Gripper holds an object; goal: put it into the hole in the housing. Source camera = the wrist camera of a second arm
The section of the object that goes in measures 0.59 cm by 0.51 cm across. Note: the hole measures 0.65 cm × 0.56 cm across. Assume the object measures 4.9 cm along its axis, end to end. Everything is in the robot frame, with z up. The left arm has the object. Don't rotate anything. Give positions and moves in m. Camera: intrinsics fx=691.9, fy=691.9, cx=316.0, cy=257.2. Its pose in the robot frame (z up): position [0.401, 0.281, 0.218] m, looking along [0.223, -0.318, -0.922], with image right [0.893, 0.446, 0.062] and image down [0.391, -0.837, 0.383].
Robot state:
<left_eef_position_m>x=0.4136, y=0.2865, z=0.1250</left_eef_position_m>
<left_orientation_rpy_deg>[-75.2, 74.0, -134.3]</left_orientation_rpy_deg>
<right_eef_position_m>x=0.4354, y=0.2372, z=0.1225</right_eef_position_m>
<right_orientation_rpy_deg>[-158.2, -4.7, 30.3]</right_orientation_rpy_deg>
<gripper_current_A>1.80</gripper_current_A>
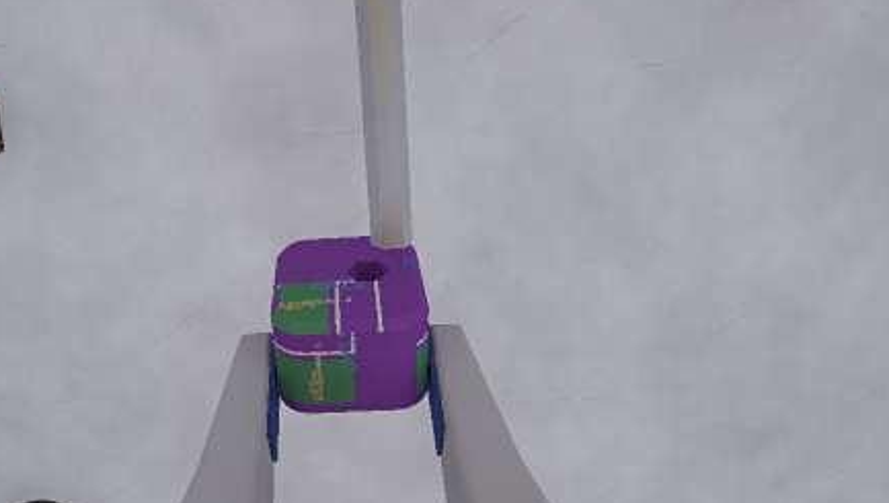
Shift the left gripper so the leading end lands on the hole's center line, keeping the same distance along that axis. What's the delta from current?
x=-0.0031, y=-0.0011, z=-0.0045
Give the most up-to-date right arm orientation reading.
[-158.2, -4.7, 30.3]
